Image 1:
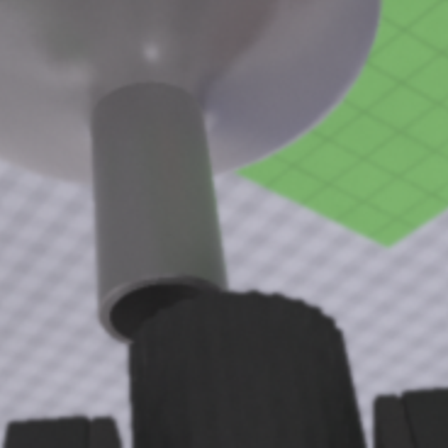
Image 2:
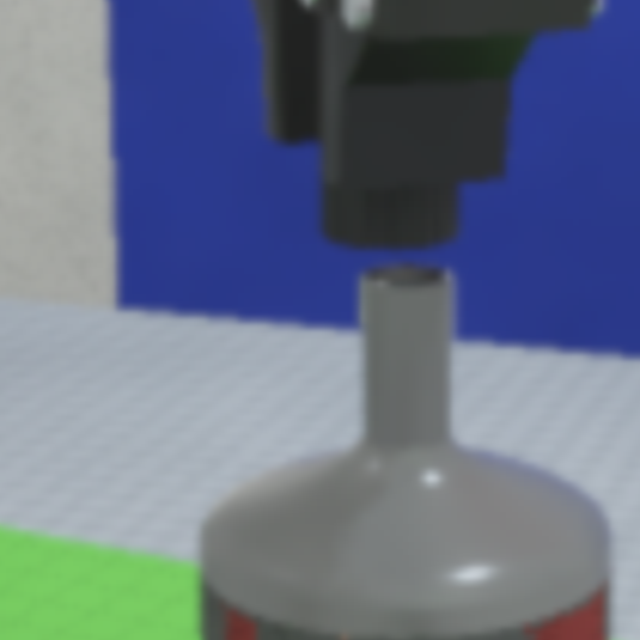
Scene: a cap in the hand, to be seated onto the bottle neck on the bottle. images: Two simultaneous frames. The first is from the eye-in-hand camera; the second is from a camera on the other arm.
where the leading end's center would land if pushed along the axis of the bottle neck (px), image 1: [228, 305]
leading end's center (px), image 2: [389, 233]
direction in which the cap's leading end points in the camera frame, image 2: [-0.03, 0.95, 0.31]
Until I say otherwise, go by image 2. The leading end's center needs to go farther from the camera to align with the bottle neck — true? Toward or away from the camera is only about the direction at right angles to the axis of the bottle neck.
no
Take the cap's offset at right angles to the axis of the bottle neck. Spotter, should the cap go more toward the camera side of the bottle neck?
Yes
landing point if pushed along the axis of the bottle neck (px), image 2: [389, 264]
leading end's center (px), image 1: [235, 351]
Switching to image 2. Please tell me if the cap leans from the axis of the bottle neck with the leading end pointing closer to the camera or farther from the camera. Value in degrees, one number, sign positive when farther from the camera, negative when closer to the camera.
1
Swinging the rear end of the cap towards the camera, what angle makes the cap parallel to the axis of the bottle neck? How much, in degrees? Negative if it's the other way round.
-1
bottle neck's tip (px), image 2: [406, 274]
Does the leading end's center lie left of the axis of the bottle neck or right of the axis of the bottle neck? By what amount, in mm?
left, 2 mm
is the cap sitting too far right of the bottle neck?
no
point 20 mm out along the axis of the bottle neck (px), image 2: [407, 105]
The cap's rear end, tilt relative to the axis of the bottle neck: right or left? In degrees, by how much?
0°
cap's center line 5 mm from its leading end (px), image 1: [244, 417]
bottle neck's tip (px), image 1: [164, 315]
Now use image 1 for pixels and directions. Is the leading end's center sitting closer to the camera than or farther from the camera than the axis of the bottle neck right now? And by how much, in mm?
closer, 1 mm
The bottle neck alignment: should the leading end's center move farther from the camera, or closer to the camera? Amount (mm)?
farther, 1 mm
